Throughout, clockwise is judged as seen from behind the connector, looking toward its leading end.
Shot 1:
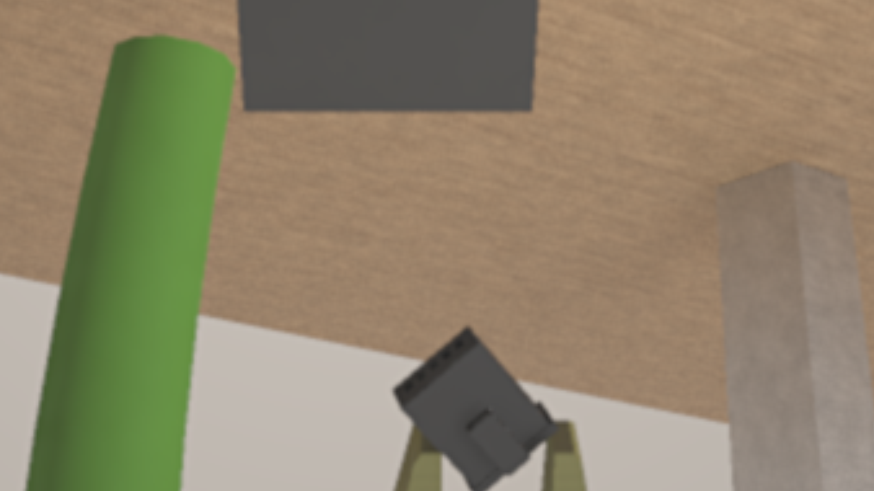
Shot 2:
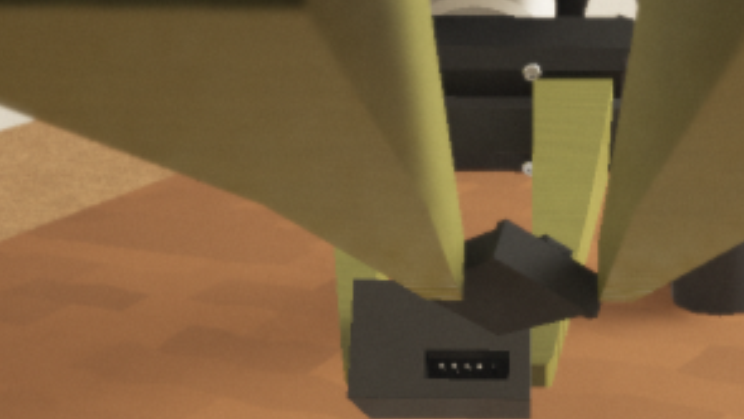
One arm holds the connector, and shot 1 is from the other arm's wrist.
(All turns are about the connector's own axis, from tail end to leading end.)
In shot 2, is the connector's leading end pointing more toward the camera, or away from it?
away
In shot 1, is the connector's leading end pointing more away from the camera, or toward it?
toward
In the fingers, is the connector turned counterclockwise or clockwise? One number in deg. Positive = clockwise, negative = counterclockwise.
20
